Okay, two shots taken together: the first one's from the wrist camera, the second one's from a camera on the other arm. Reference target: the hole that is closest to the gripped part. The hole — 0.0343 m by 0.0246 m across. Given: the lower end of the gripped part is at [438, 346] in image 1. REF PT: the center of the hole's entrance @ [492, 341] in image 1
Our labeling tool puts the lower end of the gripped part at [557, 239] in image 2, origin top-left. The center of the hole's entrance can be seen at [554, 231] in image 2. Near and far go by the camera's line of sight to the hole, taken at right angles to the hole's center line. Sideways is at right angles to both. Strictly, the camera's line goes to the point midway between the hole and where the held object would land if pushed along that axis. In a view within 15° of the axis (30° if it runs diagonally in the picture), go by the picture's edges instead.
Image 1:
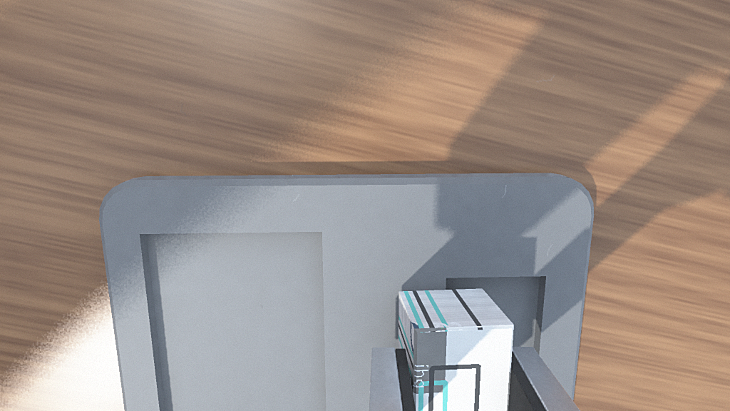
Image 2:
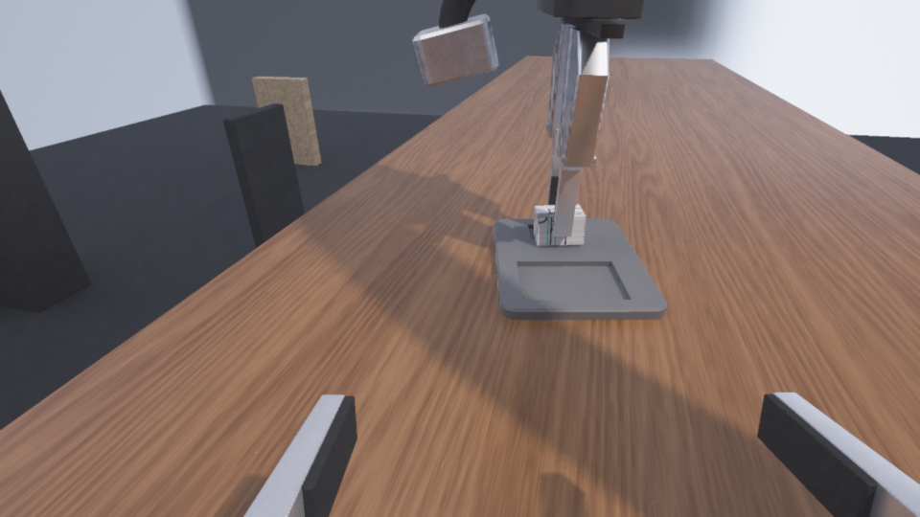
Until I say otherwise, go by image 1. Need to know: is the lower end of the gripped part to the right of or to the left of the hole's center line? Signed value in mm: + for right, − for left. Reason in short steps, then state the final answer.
Leading end at [438, 346], hole at [492, 341]
Gap along the axis ≈ 0.9 mm
Pushed straight in, it lands at [437, 344]
Its miss has a component of 50.1 px left
Scale that way ≈ 4.0 px/mm
Offset = 50.1 / 4.0 = 12.5 mm
Answer: -12.5
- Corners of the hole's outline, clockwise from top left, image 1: [446, 277], [546, 276], [534, 400], [441, 402]
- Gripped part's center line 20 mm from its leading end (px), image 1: [461, 393]
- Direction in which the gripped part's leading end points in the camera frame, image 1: [-0.08, -0.20, 0.98]
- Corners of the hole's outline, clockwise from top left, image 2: [527, 224], [575, 224], [582, 239], [531, 239]
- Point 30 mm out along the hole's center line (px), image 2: [557, 190]
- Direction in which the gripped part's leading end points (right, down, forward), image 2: [0.03, 0.90, 0.44]
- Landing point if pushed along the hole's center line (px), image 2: [557, 240]
